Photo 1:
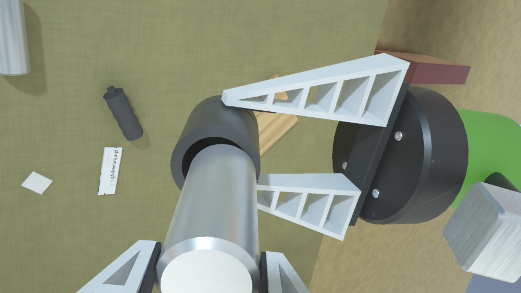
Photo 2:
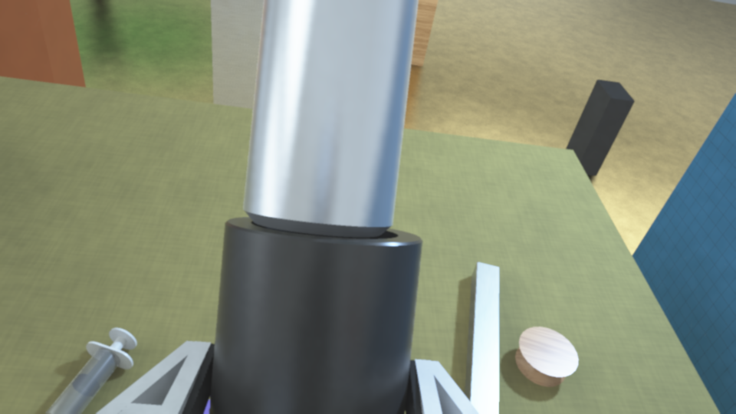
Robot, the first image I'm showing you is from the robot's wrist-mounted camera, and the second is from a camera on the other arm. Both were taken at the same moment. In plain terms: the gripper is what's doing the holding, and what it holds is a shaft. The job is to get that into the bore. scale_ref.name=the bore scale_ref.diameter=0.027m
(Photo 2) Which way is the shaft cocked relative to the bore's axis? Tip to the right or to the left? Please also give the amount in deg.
left, 1°

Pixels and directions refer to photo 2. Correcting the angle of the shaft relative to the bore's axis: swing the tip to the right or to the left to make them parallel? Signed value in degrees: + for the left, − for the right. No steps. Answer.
-1

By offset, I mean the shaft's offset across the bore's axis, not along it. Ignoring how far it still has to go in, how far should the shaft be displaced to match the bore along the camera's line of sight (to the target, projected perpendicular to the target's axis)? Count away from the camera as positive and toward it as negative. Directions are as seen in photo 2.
+3 mm
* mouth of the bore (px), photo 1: (215, 168)
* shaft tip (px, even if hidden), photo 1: (223, 172)
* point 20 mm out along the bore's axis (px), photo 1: (211, 193)
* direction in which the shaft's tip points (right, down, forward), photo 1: [-0.03, -0.37, 0.93]
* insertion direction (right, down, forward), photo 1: [-0.02, -0.39, 0.92]
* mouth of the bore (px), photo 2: (325, 228)
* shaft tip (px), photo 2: (317, 227)
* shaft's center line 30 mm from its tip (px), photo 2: (335, 57)
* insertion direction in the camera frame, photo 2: [-0.10, 0.99, 0.05]
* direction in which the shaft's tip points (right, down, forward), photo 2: [-0.11, 0.99, 0.05]
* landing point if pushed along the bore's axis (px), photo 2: (317, 229)
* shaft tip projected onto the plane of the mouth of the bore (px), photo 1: (223, 172)

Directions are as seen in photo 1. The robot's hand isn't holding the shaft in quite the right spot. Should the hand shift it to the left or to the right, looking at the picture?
It should shift it to the left.
